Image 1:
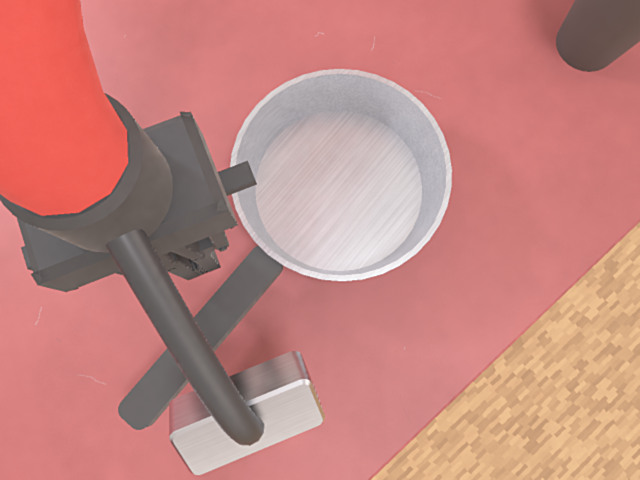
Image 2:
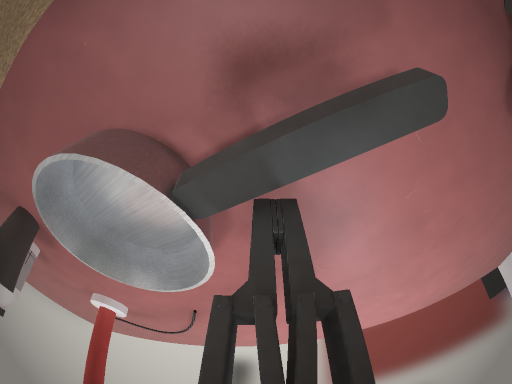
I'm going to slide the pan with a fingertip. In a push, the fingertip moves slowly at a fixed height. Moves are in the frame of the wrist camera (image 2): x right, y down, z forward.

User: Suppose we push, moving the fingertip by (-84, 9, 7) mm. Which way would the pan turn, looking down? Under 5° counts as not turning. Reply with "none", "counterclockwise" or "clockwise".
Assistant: none
